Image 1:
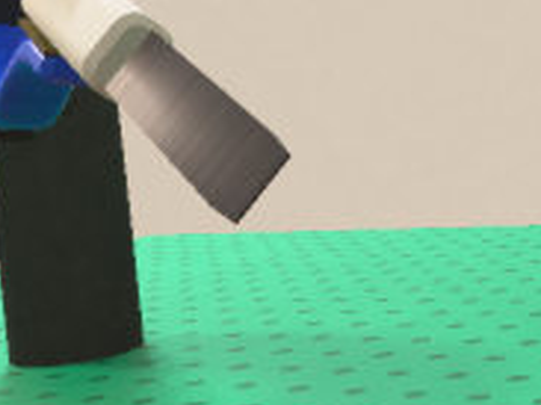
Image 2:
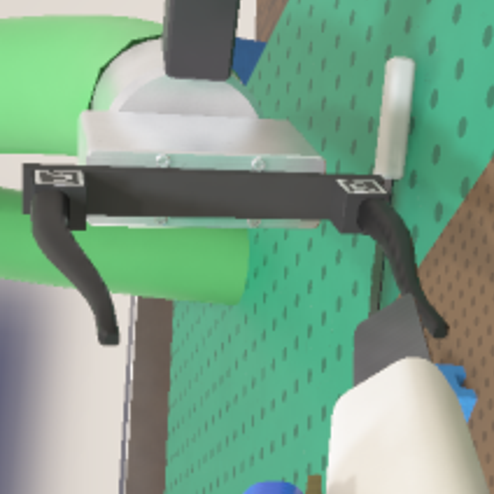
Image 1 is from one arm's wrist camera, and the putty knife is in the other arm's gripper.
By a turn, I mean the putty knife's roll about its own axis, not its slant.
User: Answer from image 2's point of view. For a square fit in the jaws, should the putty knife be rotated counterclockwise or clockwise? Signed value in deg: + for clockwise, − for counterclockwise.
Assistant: +32
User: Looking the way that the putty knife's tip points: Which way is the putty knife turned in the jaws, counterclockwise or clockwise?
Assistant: counterclockwise
